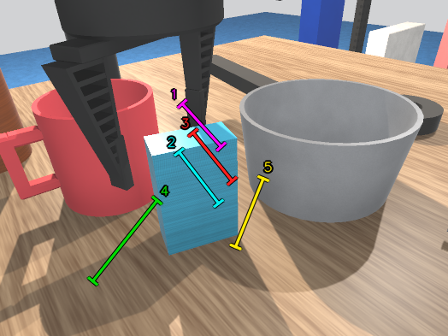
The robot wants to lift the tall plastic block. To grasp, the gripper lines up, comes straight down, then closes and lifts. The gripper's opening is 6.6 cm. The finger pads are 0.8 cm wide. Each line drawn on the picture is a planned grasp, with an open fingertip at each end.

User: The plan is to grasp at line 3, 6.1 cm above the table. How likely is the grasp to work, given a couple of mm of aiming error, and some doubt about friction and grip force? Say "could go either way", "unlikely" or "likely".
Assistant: likely
